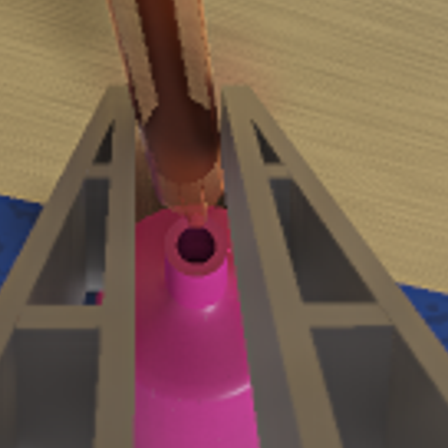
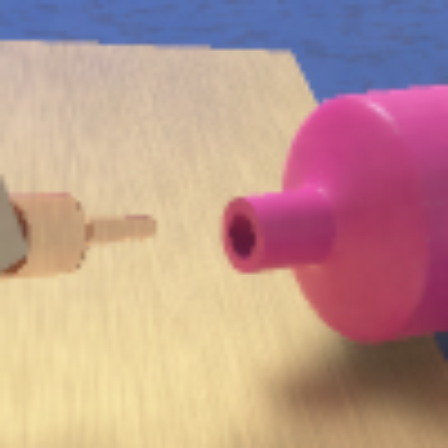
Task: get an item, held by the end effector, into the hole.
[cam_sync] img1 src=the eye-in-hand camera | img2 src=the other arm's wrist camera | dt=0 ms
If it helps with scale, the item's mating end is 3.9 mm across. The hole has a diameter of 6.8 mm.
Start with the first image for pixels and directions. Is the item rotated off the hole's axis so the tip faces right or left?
Right
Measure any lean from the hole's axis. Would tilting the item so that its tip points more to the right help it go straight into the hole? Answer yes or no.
no
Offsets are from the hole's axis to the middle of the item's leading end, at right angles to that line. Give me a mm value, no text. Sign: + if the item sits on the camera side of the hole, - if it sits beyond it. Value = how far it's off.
3
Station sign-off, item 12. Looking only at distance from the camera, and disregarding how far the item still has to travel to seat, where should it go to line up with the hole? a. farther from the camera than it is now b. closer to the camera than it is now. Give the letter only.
a
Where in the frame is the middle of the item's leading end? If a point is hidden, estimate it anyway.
(196, 218)
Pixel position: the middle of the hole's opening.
(196, 245)
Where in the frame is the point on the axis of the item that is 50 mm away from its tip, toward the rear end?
(164, 48)
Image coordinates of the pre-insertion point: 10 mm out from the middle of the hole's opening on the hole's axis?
(196, 215)
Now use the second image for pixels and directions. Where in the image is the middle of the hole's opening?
(241, 235)
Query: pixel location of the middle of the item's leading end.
(150, 226)
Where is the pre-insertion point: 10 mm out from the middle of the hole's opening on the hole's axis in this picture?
(182, 244)
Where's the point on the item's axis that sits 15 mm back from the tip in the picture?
(60, 233)
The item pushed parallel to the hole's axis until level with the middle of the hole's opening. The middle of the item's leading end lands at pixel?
(244, 214)
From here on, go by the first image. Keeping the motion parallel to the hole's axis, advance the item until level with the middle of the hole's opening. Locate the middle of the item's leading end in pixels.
(196, 264)
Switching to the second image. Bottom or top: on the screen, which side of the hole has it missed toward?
top
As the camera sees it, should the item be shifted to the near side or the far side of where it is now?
the far side
